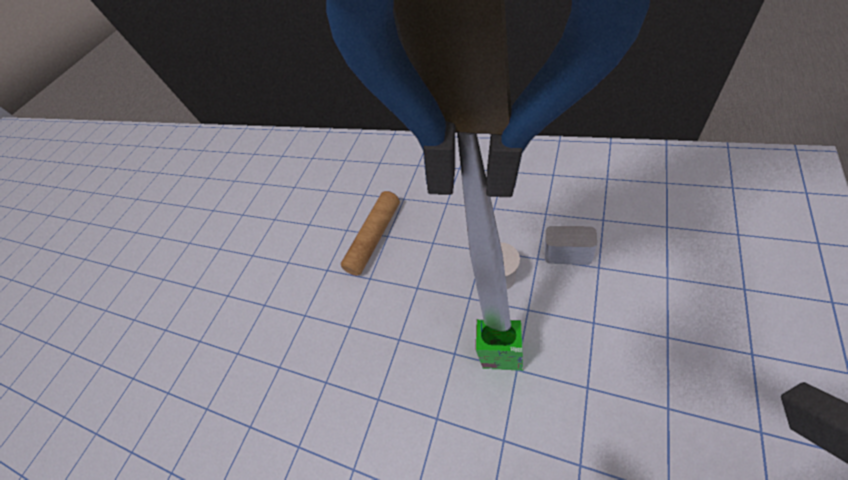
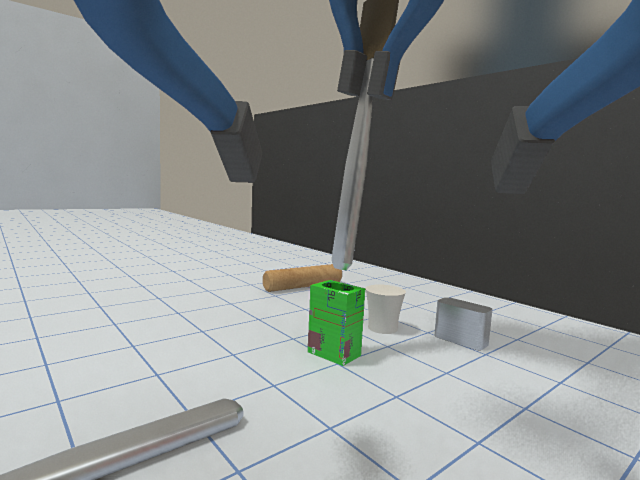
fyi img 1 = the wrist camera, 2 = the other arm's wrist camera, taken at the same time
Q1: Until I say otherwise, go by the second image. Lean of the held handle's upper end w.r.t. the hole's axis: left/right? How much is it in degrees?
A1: Right, 5°
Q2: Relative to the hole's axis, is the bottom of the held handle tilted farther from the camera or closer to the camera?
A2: Closer
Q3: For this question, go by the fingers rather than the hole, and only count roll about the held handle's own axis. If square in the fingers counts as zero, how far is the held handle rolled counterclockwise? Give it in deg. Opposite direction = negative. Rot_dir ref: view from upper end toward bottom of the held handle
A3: -21
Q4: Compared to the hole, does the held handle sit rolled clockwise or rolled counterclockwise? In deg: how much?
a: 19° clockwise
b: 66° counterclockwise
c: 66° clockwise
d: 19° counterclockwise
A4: a
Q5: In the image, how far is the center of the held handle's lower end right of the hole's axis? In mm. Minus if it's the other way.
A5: 1.0
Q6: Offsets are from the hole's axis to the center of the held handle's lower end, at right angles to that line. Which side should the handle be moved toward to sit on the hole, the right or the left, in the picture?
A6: left
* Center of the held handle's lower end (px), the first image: (497, 326)
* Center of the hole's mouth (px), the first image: (498, 334)
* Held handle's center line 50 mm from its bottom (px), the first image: (488, 268)
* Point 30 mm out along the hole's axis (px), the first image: (494, 314)
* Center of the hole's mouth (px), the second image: (337, 286)
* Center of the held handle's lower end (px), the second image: (340, 269)
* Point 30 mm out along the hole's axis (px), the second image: (340, 234)
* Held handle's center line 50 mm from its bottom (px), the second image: (353, 181)
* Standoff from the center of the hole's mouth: 9.9 mm
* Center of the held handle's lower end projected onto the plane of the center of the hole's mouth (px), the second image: (339, 286)
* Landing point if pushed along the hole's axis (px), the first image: (498, 332)
